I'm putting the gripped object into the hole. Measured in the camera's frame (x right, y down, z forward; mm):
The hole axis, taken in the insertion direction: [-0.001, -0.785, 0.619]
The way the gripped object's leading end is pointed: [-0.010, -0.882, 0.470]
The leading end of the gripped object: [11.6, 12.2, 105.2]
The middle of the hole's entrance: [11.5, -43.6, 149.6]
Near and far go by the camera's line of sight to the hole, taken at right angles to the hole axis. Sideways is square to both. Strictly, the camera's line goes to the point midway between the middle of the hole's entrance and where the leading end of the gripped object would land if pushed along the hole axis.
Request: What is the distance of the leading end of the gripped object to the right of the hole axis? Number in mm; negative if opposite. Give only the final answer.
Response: 0.1
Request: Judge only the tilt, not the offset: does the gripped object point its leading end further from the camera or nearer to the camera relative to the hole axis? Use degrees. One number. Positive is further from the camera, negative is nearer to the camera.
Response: -10
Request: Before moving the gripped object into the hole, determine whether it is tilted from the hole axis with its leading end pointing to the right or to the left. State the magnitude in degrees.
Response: 1° right
